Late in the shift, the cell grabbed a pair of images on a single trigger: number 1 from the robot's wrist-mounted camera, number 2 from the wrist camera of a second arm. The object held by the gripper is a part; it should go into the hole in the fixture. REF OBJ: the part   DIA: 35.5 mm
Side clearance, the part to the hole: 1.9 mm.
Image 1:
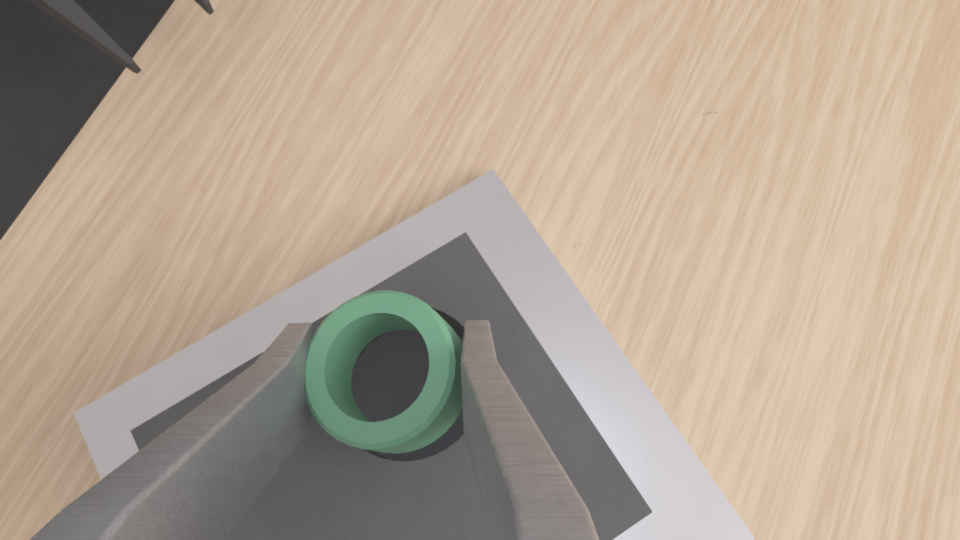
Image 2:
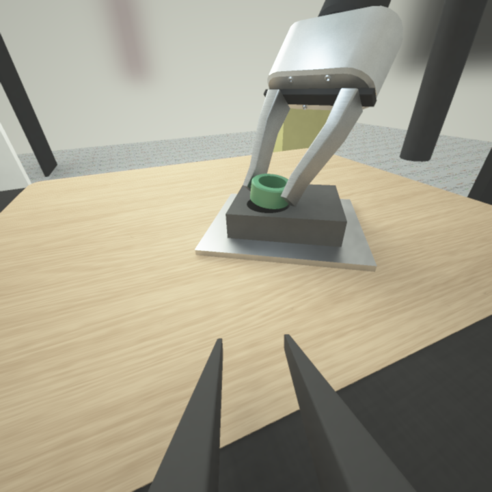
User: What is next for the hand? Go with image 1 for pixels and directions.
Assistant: Swing the part's top 9° to the right, pivoting on its lower end. Then push it straight in.
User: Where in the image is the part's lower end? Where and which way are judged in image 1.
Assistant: (398, 378)
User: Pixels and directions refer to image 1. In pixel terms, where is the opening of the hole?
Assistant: (406, 379)
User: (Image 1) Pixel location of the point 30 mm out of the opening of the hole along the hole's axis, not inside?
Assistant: (386, 356)
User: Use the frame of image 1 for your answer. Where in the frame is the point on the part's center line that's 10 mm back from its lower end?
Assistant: (385, 370)
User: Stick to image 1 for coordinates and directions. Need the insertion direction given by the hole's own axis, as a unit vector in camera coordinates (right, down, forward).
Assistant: [0.04, 0.32, 0.95]
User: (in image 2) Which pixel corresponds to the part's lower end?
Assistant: (269, 198)
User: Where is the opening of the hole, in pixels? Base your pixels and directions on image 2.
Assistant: (268, 203)
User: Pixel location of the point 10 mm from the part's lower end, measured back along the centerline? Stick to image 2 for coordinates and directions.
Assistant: (271, 188)
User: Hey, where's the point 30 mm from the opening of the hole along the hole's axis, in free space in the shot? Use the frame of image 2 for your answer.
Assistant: (269, 170)
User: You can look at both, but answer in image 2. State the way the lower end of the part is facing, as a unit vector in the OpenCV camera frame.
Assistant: [-0.09, 0.77, 0.63]
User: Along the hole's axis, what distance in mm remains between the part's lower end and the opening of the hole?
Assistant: 5 mm
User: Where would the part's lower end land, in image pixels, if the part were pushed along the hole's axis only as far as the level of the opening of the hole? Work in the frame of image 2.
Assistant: (269, 204)
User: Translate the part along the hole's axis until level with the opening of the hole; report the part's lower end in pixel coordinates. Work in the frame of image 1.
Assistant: (401, 381)
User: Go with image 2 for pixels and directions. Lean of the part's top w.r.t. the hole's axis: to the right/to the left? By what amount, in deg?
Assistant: 7° right
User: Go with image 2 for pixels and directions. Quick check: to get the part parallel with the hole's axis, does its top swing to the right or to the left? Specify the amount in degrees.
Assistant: 7° left
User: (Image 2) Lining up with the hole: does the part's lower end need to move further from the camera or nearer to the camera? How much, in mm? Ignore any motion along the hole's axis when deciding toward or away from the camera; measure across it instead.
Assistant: 0 mm
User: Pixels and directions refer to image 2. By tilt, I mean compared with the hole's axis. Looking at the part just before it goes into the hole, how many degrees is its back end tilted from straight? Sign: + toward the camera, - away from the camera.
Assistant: +6°
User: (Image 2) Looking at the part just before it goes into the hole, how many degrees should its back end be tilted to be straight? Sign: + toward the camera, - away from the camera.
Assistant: -6°
